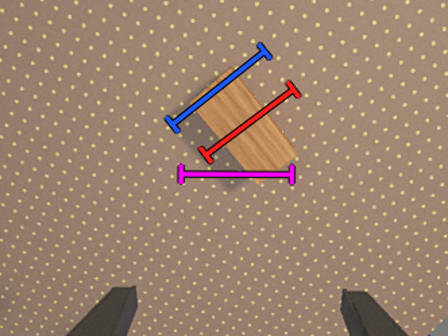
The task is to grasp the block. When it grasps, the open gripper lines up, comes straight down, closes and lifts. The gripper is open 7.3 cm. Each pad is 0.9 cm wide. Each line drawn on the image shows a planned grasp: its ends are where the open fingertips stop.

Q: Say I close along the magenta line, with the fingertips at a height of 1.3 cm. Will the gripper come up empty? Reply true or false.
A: true
